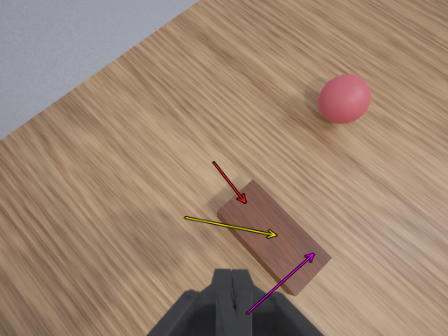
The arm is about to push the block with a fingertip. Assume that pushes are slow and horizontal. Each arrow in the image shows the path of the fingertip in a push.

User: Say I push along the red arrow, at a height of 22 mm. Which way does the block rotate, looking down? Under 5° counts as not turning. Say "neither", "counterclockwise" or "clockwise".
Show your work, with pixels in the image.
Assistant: The push goes from (213, 162) to (244, 202).
In the image, it goes mostly down.
The center of mass is at (269, 235).
The push's line passes through the center of mass.
Pushing down, through the center of mass, slides it with almost no turn.
Answer: neither
